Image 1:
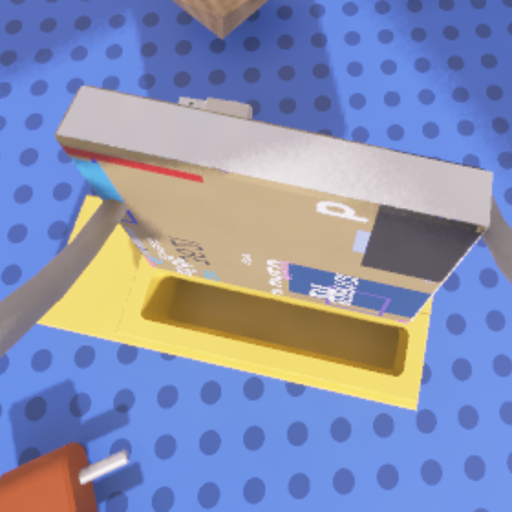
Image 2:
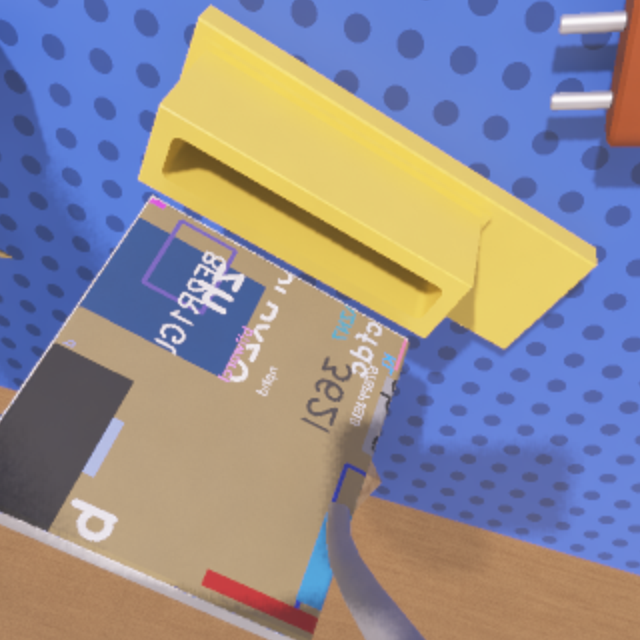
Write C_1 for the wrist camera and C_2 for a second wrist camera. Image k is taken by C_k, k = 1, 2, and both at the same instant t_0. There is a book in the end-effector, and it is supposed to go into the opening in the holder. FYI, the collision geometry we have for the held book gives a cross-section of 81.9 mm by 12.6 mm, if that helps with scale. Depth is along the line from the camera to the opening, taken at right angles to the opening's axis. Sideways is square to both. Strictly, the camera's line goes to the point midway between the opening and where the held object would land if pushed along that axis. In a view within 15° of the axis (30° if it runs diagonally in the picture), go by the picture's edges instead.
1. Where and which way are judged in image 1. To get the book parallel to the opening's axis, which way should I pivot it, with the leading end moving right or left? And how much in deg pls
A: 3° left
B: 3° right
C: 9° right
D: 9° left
B

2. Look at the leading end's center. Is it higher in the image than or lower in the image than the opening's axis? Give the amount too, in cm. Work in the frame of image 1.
Higher, 1.38 cm

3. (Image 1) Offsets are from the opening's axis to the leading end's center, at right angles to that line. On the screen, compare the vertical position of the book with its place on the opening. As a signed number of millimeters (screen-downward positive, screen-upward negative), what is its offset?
-13.8 mm

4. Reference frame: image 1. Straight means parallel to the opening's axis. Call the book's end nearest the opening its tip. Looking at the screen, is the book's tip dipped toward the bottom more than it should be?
Yes

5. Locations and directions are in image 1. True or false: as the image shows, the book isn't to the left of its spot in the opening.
True

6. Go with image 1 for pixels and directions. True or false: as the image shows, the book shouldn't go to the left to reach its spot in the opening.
False

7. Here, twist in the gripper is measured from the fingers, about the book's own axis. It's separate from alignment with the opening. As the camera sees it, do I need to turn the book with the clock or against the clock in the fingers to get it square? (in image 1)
against
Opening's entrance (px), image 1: [274, 323]
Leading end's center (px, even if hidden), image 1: [283, 274]
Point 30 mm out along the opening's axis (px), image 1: [264, 323]
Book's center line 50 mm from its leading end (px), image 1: [280, 222]
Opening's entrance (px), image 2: [306, 234]
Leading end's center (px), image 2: [281, 281]
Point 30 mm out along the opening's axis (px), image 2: [276, 304]
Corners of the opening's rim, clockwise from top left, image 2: [173, 133], [445, 290], [419, 320], [160, 175]
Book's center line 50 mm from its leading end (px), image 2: [211, 425]
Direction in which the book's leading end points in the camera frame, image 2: [0.31, -0.81, 0.49]
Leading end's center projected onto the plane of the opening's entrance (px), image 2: [287, 268]
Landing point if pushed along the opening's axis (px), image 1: [285, 276]

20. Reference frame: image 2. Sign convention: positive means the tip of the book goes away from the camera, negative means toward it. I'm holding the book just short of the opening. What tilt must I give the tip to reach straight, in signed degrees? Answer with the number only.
10

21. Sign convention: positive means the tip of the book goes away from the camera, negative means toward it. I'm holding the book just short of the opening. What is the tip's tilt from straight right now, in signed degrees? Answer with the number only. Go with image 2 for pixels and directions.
-10
